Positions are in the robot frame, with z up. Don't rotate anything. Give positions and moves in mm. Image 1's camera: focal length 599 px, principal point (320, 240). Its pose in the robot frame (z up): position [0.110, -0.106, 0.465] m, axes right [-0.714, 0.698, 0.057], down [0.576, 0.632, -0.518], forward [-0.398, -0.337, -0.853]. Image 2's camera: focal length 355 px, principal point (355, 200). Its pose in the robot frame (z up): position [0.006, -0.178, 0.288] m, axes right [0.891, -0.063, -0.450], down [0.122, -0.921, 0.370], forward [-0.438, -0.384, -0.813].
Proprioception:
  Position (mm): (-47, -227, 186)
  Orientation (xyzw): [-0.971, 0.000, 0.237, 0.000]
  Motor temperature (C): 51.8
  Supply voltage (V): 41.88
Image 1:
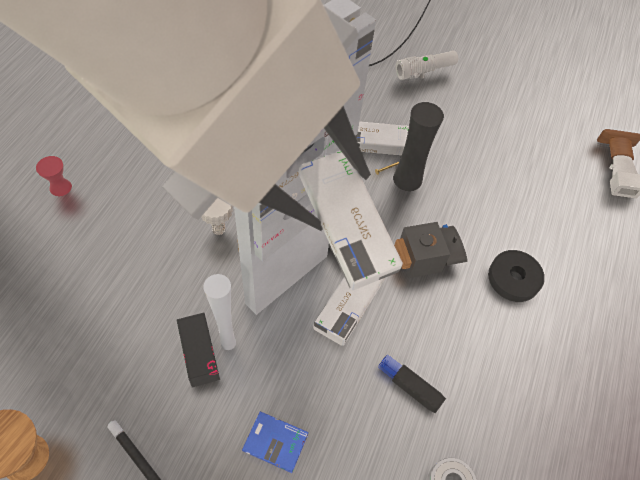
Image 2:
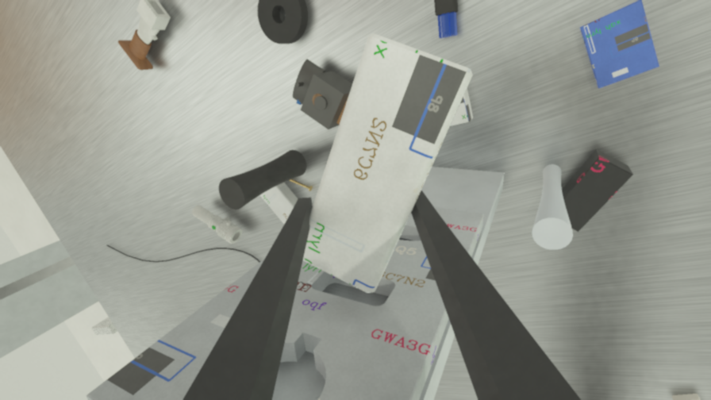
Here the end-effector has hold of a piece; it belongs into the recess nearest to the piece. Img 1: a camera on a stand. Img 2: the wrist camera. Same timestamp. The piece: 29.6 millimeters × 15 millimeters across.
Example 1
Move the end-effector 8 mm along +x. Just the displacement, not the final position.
(8, 0, 0)
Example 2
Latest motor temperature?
51.8 C
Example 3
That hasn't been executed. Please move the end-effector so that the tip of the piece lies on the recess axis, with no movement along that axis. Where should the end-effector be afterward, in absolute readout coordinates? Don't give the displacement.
(-47, -227, 177)
